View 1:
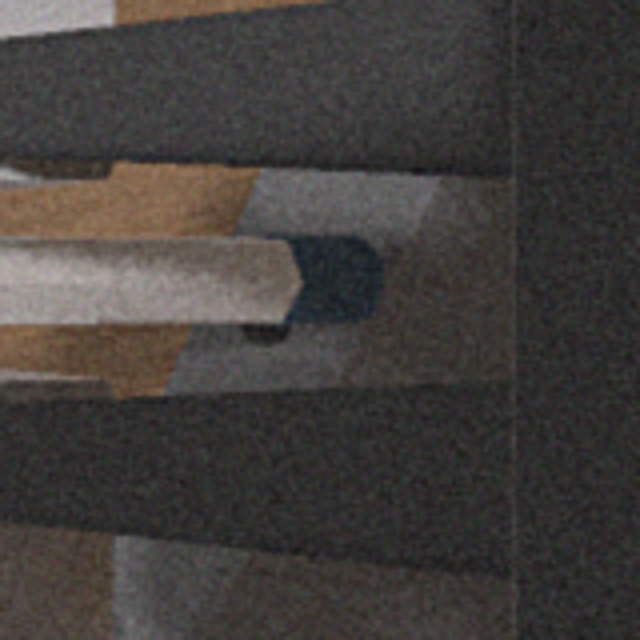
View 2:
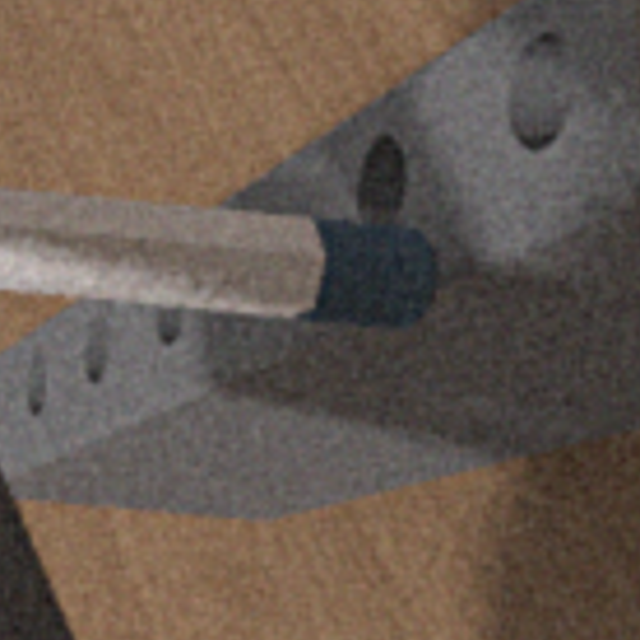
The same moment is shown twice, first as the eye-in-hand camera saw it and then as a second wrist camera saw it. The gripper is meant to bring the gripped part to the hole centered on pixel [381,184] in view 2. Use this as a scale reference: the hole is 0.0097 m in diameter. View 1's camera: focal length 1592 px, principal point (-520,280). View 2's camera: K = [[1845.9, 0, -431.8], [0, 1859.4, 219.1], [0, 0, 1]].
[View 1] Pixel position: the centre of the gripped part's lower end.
(357,279)

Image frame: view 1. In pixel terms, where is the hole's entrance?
(264,305)

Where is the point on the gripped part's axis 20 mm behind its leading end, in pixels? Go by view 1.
(185,279)

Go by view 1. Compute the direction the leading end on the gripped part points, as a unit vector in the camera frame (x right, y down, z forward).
[0.97, 0.00, 0.25]

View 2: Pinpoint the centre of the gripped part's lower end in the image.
(417,279)

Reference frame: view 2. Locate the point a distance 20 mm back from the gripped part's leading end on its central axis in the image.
(194,257)

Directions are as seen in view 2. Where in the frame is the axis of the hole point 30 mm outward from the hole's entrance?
(71,154)

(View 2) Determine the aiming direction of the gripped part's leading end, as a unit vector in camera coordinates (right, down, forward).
[0.99, 0.10, 0.06]

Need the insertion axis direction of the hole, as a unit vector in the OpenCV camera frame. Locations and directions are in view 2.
[0.99, 0.09, 0.04]

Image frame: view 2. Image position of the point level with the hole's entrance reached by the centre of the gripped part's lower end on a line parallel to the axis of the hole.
(452,282)

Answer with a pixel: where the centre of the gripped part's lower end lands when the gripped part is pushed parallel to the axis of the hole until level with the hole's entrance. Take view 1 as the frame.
(383,279)

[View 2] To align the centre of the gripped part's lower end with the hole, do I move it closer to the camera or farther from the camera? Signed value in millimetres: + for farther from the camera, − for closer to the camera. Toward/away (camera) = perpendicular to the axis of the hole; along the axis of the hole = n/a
14.9

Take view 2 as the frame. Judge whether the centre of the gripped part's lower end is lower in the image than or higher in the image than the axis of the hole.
Lower

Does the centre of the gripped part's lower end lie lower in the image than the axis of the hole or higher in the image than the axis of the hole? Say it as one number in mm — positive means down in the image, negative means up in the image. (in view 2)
8.2

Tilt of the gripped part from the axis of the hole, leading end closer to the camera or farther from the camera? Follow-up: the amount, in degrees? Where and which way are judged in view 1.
1.0° farther
